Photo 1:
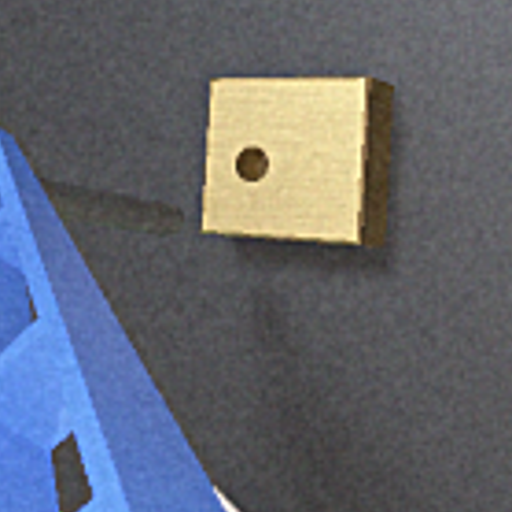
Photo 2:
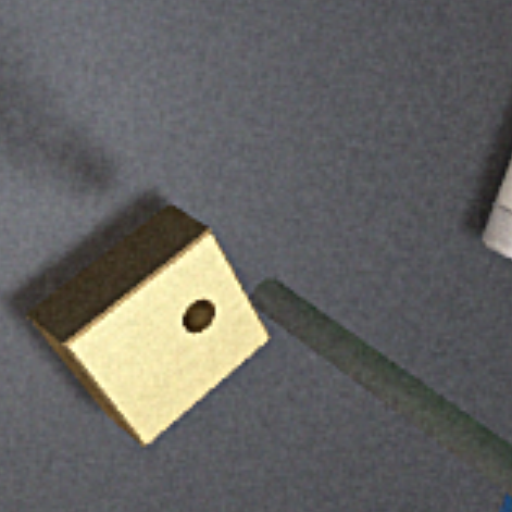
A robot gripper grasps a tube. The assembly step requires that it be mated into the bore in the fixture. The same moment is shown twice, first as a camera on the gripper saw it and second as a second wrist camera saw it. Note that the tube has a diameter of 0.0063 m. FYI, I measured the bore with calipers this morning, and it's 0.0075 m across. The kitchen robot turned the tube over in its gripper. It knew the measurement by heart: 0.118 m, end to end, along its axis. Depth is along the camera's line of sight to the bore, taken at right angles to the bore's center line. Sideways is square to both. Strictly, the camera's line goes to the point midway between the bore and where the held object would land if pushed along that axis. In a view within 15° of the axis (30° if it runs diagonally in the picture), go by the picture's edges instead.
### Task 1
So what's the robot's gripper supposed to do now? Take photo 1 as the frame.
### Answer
Move the tube 13.4 mm toward the top of the picture and 5.3 mm nearer to the camera. Then push it straight in.
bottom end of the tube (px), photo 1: (169, 219)
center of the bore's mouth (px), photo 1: (251, 164)
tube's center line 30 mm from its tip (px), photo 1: (90, 206)
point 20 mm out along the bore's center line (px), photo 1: (206, 154)
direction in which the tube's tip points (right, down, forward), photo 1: [0.59, 0.13, 0.79]
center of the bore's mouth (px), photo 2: (199, 316)
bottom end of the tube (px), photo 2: (266, 293)
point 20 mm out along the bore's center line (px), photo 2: (261, 360)
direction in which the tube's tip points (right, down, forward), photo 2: [-0.72, -0.45, 0.53]
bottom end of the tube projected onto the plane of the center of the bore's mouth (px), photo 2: (198, 249)
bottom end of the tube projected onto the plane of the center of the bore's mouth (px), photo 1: (218, 225)
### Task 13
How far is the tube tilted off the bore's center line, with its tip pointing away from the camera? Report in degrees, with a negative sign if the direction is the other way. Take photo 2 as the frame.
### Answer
-1
